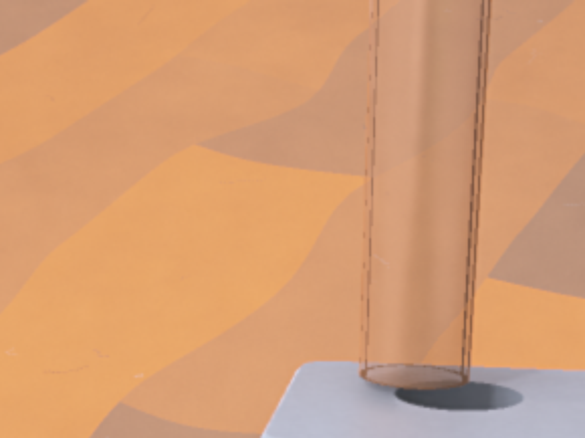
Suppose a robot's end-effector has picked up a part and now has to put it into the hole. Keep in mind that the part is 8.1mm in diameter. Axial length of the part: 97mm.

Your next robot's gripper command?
Move the part 3.3 mm to the right and 2.7 mm toward the viewer. Then guide it straight in.
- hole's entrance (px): (459, 395)
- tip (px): (414, 376)
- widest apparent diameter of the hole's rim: 129 px
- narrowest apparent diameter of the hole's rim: 30 px
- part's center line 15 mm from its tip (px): (423, 162)
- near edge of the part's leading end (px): (413, 388)
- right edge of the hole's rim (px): (523, 397)
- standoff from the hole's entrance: 0.7 mm
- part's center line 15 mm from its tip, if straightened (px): (417, 162)
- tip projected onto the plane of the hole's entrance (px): (414, 385)
